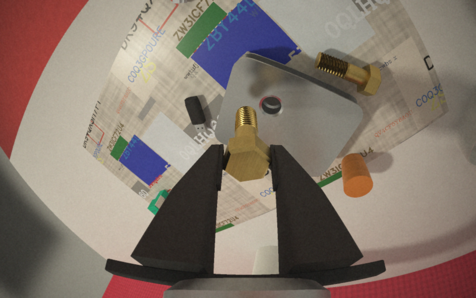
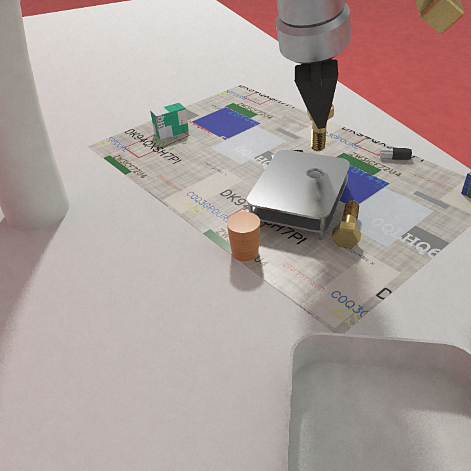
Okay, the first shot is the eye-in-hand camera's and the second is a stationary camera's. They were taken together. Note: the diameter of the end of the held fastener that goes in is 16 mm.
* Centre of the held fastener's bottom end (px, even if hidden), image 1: [246, 114]
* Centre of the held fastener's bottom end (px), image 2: [318, 147]
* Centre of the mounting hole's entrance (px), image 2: [315, 173]
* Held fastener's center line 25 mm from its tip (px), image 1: [246, 133]
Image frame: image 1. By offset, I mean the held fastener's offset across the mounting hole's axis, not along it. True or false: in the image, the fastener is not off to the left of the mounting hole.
False
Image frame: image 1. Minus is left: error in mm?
-17 mm
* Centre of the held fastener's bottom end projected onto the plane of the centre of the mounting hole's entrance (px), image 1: [251, 101]
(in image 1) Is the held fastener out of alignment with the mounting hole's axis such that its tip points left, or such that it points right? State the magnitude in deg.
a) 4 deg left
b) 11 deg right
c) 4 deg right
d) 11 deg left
d
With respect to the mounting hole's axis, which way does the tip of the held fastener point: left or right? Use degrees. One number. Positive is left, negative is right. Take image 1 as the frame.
11
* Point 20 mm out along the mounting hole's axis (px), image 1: [268, 117]
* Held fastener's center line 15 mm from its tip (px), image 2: [318, 136]
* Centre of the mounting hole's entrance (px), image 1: [271, 106]
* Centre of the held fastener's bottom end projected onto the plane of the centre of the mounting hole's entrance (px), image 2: [316, 165]
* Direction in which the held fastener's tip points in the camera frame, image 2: [0.09, 0.62, 0.78]
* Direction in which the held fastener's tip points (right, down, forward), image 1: [0.02, -0.62, 0.78]
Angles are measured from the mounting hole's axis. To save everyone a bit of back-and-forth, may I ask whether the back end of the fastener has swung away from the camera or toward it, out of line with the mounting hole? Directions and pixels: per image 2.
Toward
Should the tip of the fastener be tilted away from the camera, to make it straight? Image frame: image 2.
No
